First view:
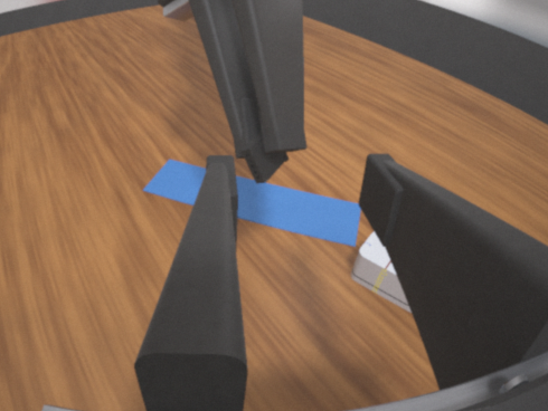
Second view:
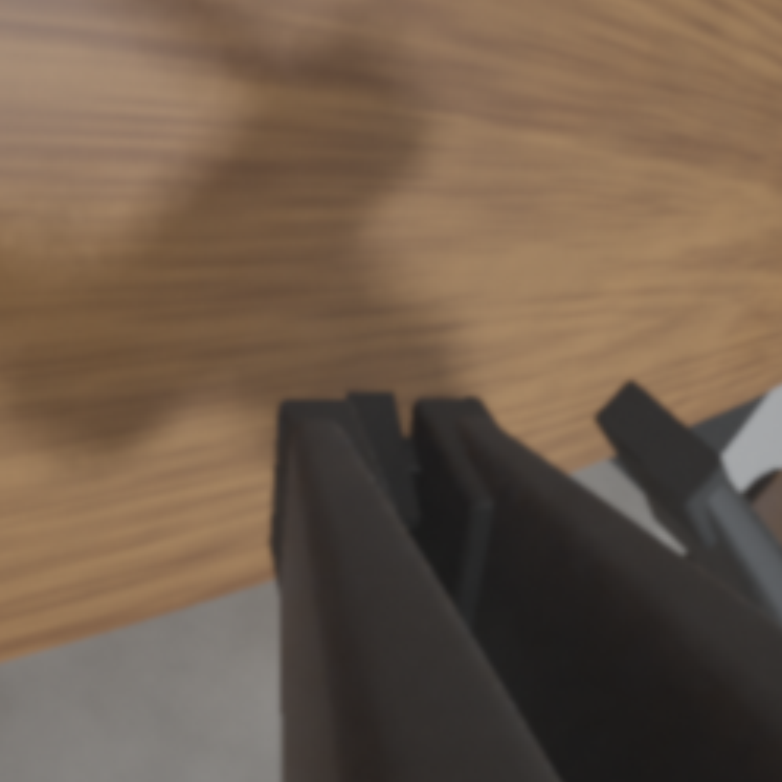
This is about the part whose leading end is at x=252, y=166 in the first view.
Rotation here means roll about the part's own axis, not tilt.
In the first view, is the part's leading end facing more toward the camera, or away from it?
toward

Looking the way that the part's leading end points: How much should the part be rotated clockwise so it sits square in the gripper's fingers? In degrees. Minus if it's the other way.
1

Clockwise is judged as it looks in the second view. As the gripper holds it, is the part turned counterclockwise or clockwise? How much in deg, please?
1° counterclockwise

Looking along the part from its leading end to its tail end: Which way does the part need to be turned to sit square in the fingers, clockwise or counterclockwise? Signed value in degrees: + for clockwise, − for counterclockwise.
-1
